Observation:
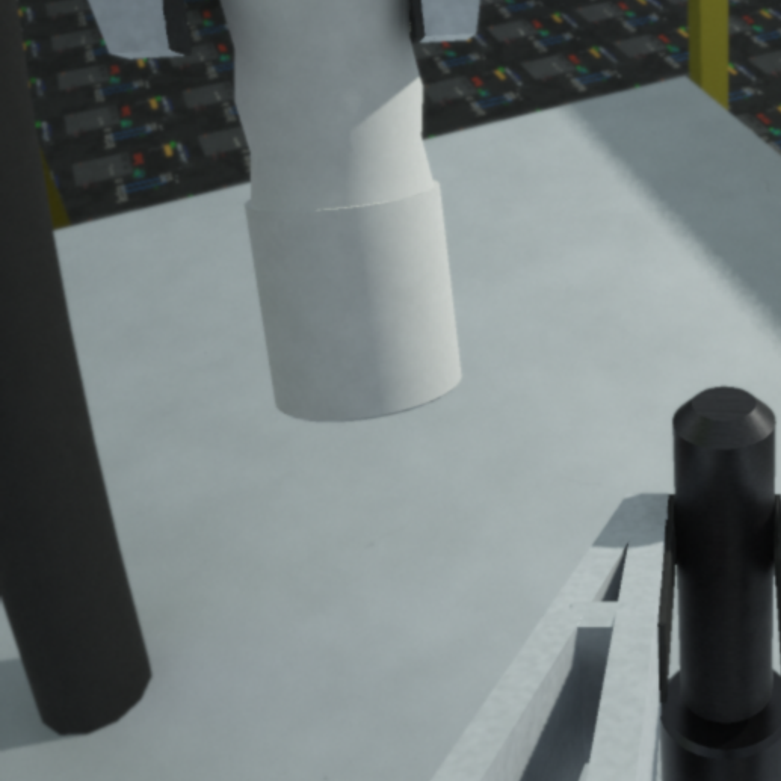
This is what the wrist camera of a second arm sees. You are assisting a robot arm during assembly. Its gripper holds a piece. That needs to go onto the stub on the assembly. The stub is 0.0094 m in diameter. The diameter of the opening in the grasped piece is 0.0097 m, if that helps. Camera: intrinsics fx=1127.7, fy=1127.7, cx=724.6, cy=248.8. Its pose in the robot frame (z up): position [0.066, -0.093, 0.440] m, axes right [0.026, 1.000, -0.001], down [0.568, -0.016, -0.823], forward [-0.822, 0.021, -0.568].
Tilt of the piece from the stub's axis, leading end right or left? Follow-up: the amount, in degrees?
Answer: Right, 1°
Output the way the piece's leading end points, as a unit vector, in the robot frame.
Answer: [0.37, 0.05, -0.93]
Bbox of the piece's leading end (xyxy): [275, 361, 461, 423]
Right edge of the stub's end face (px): (755, 399)
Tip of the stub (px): (724, 402)
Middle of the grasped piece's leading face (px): (370, 390)
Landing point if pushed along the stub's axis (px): (374, 416)
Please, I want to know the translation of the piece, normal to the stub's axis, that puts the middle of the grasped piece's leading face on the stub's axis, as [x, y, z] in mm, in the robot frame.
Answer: [-1.1, 30.8, -0.2]
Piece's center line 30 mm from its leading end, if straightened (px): (318, 50)
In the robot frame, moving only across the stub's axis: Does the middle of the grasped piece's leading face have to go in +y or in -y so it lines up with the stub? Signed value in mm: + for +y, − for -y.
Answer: 30.8
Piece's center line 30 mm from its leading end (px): (323, 40)
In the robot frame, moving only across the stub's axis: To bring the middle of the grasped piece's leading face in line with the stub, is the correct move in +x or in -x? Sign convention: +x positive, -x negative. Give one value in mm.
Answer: -1.1
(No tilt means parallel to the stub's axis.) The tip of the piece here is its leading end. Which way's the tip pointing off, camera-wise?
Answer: Toward the camera.
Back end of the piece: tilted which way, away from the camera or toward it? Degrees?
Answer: Away from the camera, 11°
